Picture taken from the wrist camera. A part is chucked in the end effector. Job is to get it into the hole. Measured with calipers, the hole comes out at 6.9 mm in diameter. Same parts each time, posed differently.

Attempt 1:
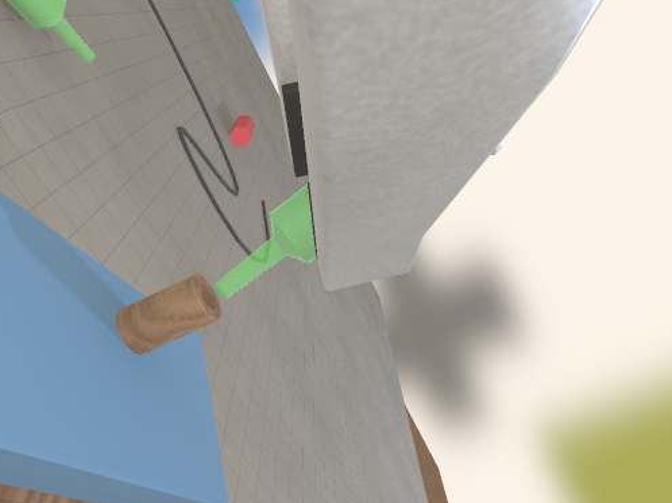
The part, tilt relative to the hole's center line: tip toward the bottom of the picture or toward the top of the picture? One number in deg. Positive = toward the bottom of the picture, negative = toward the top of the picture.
+13

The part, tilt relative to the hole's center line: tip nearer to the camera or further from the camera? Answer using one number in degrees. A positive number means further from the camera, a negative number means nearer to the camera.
-8

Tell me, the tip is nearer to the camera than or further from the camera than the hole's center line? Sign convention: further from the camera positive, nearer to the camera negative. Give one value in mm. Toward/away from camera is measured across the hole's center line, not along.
-0.1

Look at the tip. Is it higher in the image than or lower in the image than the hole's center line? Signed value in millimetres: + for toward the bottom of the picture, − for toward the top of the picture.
+0.1

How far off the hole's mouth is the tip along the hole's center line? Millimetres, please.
3.6 mm

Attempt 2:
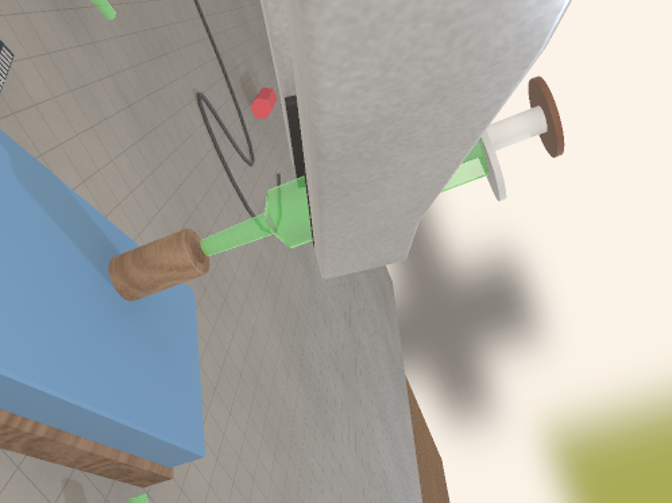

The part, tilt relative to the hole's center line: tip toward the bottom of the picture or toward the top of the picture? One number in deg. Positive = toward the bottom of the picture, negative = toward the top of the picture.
0

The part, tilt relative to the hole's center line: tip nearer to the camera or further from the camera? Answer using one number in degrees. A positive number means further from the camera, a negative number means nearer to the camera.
0

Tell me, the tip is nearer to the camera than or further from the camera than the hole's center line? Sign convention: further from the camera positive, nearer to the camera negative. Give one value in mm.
0.0

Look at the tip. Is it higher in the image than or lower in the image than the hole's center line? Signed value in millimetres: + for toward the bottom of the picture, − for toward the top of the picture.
0.0

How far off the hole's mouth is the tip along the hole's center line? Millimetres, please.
2.2 mm

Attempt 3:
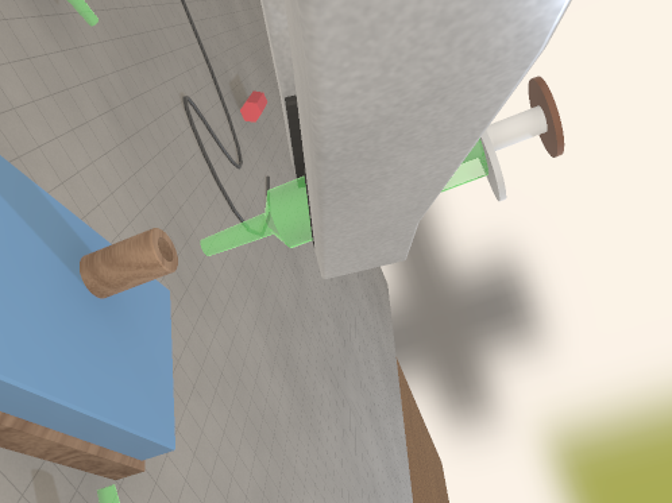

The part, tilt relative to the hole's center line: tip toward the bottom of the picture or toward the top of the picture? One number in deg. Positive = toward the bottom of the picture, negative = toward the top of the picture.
0

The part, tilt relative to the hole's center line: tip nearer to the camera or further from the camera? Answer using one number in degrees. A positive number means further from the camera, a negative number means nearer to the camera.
0

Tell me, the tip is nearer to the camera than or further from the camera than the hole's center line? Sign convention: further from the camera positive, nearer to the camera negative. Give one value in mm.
-3.9

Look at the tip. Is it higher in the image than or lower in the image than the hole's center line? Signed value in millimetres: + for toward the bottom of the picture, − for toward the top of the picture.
+3.2

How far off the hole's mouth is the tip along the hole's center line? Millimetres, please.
11.8 mm

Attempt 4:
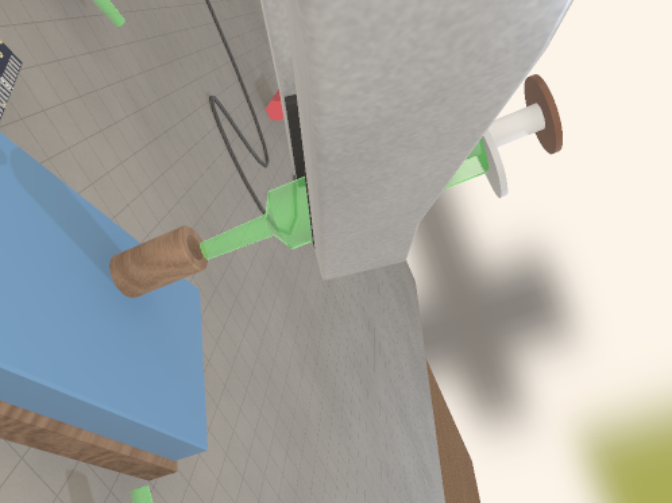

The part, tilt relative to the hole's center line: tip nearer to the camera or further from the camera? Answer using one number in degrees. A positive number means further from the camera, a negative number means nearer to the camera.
-5

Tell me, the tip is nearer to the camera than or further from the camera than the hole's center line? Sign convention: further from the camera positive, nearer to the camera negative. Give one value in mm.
-4.8

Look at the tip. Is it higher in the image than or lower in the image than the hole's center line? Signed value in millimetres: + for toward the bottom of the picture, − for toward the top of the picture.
+1.7

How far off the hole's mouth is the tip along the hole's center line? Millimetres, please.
4.1 mm

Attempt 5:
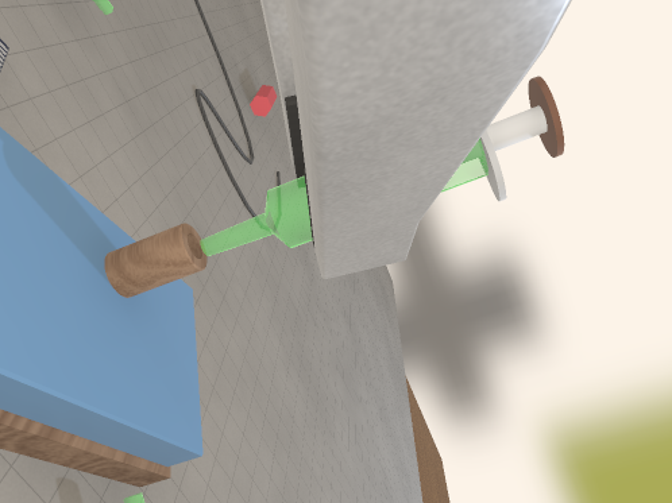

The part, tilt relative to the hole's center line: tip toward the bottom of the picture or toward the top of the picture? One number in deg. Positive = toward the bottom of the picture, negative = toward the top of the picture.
0

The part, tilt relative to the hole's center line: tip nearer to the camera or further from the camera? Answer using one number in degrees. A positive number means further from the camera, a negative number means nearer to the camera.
0

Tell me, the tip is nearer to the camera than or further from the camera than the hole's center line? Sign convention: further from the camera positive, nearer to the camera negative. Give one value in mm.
+2.2

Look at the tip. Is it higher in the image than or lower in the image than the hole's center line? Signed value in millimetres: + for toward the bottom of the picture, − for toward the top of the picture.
+1.3

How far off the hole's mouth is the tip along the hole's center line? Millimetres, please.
1.4 mm

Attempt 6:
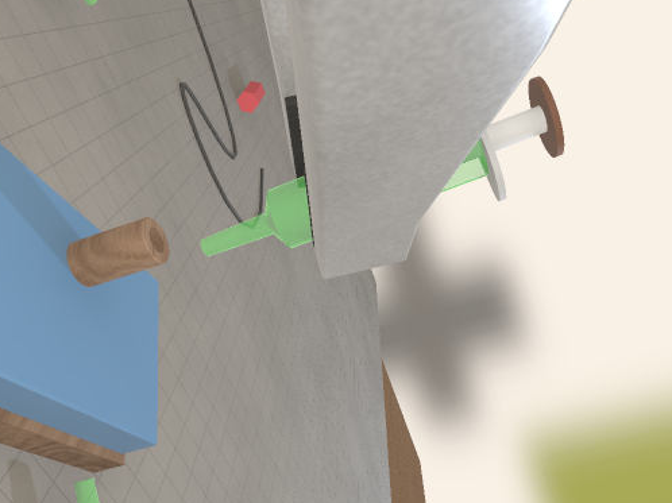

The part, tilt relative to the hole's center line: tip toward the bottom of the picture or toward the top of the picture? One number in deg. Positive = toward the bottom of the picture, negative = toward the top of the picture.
+3

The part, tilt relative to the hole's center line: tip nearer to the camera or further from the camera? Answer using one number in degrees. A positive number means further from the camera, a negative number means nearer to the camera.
+1

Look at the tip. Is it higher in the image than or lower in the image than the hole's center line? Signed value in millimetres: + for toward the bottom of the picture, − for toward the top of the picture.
+5.6

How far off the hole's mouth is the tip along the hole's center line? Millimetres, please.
11.7 mm

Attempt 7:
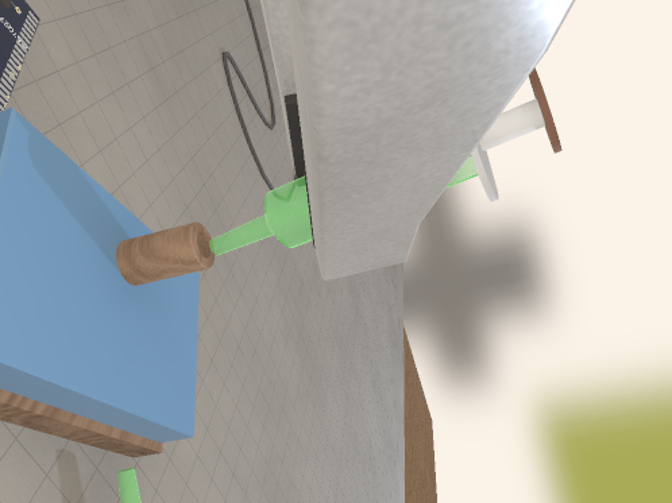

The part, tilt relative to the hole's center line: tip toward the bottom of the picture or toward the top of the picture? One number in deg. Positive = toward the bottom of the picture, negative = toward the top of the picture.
+8

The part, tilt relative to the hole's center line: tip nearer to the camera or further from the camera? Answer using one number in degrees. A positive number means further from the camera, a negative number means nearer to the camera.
+8

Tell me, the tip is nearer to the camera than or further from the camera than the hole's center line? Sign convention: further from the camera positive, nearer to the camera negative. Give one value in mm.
+3.5

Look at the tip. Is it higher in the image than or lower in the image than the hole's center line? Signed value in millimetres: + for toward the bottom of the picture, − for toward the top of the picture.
+1.2

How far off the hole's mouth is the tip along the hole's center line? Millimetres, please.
1.2 mm

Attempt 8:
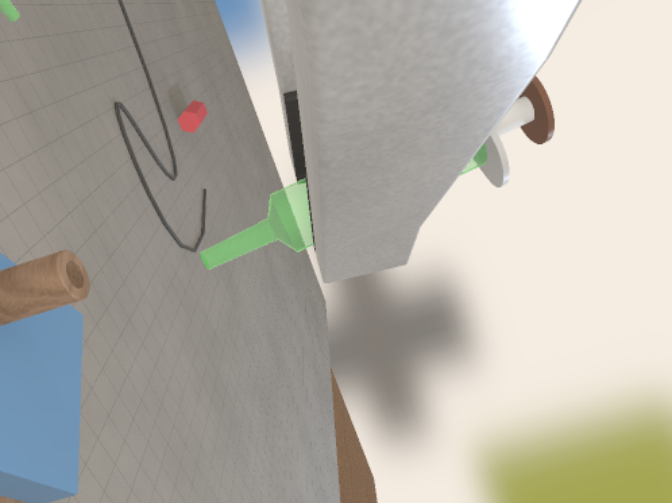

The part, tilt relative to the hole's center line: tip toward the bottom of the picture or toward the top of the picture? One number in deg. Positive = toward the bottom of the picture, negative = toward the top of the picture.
+8

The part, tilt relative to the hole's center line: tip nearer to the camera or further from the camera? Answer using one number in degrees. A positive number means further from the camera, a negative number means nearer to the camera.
-6

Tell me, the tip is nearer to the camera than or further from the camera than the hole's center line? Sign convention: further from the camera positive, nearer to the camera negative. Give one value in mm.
+3.2

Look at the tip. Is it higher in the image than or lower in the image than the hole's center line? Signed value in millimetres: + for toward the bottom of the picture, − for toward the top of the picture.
+6.2

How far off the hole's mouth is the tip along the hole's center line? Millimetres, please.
29.8 mm
